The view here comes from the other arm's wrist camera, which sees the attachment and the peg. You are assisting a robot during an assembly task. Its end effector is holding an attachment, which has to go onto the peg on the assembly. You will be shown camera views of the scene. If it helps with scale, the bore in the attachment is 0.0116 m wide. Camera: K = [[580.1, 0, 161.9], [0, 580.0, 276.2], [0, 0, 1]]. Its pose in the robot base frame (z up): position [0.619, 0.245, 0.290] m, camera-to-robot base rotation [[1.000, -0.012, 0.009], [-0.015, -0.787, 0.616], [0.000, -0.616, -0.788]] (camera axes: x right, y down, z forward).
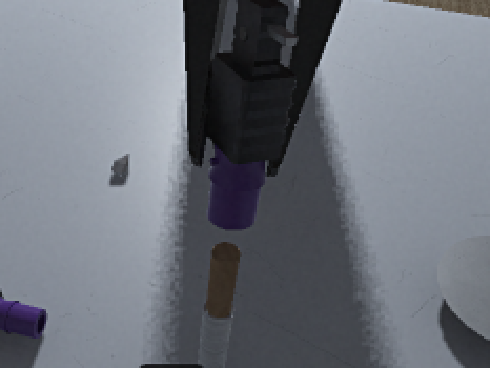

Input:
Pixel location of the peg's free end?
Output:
(226, 251)

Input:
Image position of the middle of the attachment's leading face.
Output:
(231, 216)

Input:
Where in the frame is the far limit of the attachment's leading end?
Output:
(232, 203)

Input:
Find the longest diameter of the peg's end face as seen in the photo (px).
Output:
25

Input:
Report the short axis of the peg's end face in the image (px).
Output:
19

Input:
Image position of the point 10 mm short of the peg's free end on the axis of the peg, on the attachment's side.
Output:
(228, 234)

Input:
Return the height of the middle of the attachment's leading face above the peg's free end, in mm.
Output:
17.3

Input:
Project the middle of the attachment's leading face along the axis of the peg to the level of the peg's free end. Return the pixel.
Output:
(226, 247)

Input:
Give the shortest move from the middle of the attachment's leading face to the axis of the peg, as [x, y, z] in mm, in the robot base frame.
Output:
[-0.5, -1.9, 0.0]

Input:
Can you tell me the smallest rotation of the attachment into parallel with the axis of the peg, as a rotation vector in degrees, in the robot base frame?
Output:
[11, -3, 0]

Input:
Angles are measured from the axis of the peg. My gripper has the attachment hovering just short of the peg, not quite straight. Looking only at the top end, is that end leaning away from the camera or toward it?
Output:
Away from the camera.

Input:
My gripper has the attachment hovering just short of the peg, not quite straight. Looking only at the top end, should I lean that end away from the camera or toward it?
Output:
Toward the camera.

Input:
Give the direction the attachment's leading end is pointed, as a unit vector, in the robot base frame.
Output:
[-0.05, -0.19, -0.98]

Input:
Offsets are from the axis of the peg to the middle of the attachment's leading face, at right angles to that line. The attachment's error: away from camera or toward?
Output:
Away from the camera.

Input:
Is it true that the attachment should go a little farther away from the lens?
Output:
No

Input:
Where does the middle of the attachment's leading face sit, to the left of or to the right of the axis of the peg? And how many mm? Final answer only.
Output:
0.1 mm right

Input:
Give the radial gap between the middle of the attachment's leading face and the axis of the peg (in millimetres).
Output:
2.0
